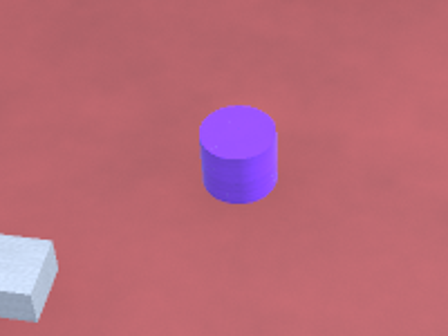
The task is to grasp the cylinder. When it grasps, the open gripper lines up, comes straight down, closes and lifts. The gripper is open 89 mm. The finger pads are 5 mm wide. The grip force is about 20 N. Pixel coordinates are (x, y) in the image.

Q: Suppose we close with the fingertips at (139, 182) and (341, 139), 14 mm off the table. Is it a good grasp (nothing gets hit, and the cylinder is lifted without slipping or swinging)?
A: Yes
